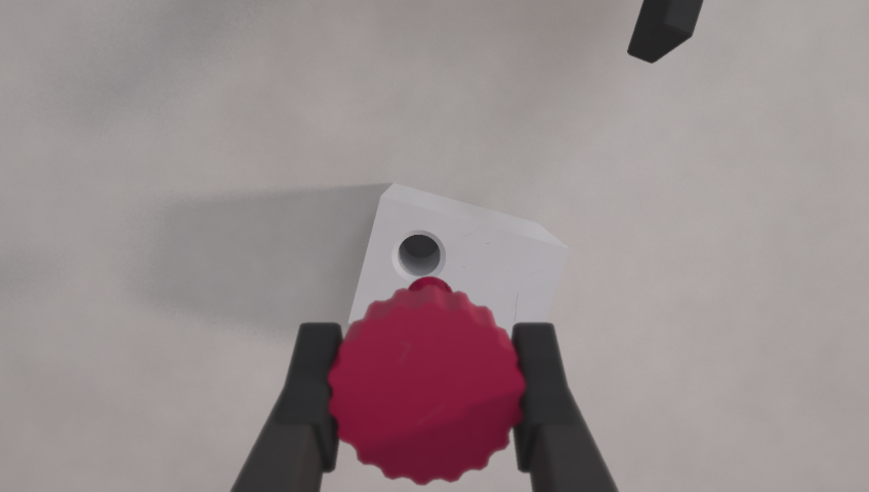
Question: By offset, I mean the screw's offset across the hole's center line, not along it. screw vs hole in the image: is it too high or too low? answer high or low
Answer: low
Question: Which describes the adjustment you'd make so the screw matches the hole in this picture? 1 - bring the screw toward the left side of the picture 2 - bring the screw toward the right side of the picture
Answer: 1
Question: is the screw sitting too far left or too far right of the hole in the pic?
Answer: too far right
